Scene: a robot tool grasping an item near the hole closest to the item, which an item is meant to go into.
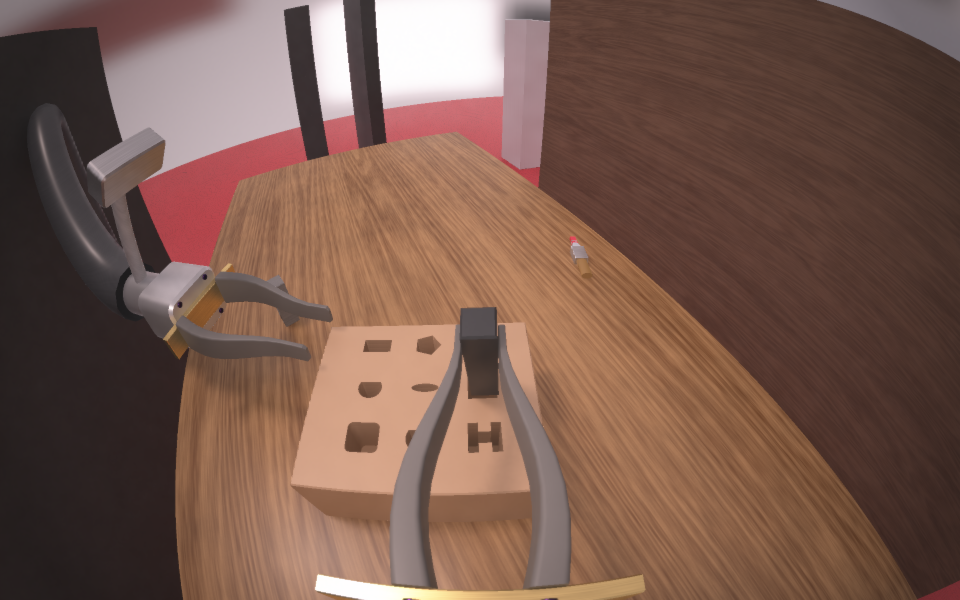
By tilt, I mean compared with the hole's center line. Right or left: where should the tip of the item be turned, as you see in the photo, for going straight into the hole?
left
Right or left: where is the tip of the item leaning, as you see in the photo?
right
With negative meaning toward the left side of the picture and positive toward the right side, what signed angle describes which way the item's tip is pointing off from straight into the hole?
+2.8°
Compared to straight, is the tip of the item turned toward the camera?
No
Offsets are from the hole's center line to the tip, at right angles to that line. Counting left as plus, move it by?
1.7 mm
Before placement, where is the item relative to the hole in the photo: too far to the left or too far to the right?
It's too far to the right.
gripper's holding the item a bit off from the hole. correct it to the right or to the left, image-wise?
to the left
